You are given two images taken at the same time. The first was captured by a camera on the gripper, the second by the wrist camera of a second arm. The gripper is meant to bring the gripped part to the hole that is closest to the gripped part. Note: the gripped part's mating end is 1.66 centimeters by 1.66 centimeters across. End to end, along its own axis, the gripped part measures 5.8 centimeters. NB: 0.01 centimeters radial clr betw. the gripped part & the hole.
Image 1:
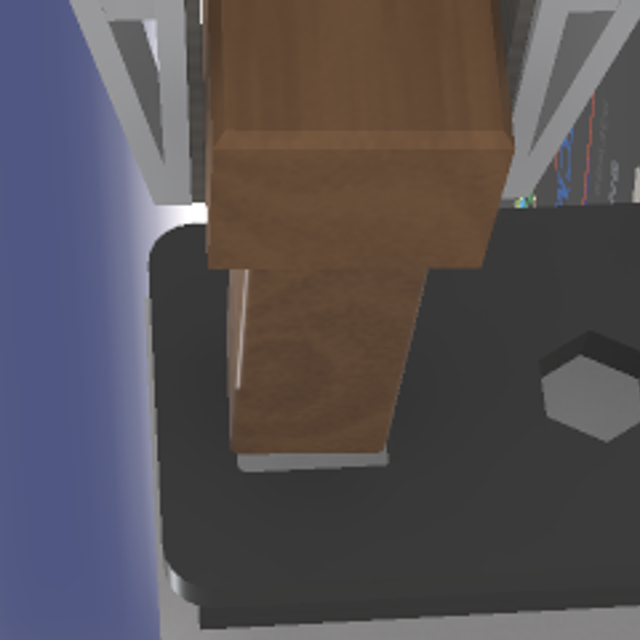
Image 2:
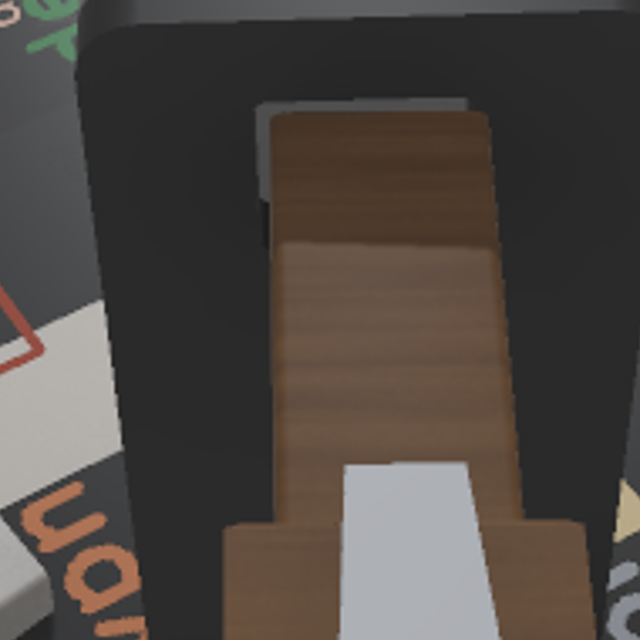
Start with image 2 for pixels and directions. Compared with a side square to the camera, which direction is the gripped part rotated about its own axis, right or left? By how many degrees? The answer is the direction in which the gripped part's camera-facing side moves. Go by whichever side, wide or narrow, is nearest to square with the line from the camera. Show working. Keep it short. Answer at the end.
Across its tip, its midline runs from (283, 174) to (467, 173)
Square to the camera, that would run from (283, 178) to (468, 169)
So it's rolled about 4° right
=> Right, 4°
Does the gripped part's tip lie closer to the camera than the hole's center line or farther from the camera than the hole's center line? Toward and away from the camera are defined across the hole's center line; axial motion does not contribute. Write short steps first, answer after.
Image 2: tip at (375, 174), hole at (363, 176)
Image 1: tip at (304, 390), hole at (310, 399)
Let g be the gap along the axis, d the offset away from image 2's camera, and s the offset to the right in image 2
s ≈ 0.9 mm
In image 2 it looks -0.1 mm out along the axis: 0.72 g + 0.69 d = -0.1
In image 1 it looks -0.8 mm across the axis (right is positive): 0.98 d - 0.18 s = -0.8
Solving: g = 0.5 mm, d = -0.7 mm
=> Closer
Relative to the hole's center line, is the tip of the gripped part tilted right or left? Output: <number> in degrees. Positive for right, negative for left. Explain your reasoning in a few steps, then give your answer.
Tip at (375, 174)
20 mm back along its center line: (385, 377)
If it were straight, that would be at (386, 372)
The difference has a component of 1.4 px left
At about 13.64 px/mm, that's 1.4 / 13.64 = 0.1 mm
Its back end leans asin(0.1 / 20) = 0° that way
=> 0
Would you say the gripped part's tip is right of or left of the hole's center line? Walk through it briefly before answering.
Tip at (375, 174), hole at (363, 176)
Gap along the axis ≈ 0.4 mm
Pushed straight in, it lands at (375, 170)
Its miss has a component of 12.0 px right
Scale that way ≈ 12.72 px/mm
Offset = 12.0 / 12.72 = 0.9 mm
=> Right
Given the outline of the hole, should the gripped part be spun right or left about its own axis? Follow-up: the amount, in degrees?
Left, 2°
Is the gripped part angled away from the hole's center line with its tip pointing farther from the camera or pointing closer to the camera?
Closer
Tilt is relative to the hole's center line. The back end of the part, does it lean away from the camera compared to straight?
Yes
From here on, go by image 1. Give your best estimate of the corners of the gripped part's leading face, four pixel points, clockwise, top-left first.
(235, 333), (366, 332), (374, 449), (239, 450)
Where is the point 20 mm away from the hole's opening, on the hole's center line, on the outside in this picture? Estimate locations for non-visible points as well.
(319, 297)
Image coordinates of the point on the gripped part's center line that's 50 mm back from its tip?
(347, 85)
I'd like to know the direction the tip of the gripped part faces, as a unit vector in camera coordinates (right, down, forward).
[-0.04, 0.37, 0.93]
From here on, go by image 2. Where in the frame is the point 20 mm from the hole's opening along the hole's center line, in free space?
(374, 373)
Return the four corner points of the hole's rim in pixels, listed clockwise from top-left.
(252, 103), (473, 96), (467, 244), (260, 250)
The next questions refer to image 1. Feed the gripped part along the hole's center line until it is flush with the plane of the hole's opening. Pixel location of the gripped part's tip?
(304, 392)
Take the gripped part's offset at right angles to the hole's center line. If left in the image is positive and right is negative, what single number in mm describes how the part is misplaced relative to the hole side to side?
+0.8 mm
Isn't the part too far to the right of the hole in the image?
No
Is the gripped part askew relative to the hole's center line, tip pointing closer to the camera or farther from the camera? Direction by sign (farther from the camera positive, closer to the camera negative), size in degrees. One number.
0
